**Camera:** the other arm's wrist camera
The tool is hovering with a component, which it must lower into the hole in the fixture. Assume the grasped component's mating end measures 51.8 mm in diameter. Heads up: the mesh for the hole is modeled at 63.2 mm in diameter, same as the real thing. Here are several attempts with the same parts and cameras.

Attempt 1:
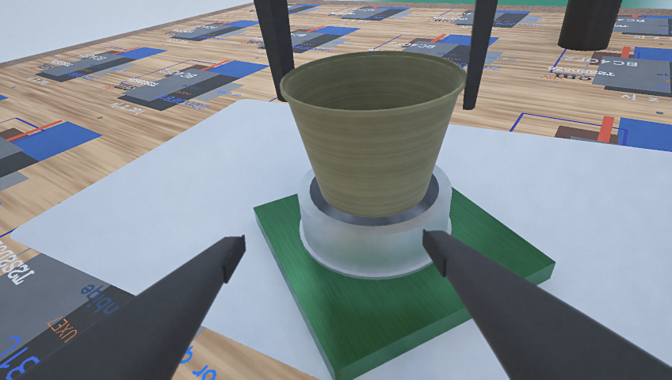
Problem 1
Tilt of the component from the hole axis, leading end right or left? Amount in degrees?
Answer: 0 deg

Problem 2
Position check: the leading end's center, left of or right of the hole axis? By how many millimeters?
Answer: 0 mm

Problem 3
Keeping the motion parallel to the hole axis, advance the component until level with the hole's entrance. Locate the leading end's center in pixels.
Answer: [373, 184]

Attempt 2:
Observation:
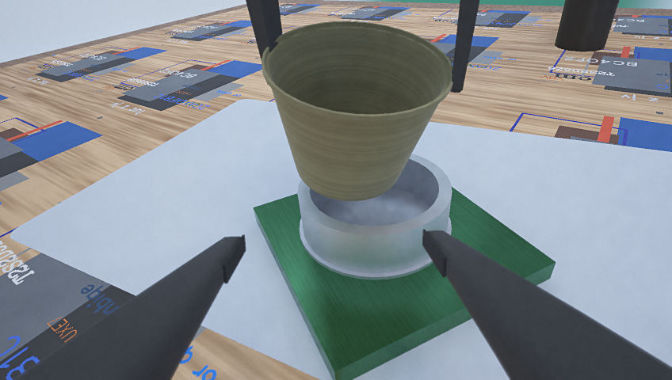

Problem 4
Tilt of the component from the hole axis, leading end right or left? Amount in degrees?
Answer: Left, 7 deg

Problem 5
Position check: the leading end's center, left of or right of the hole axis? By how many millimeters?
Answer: Left, 12 mm

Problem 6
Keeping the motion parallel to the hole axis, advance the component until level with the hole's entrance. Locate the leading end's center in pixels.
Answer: [349, 177]
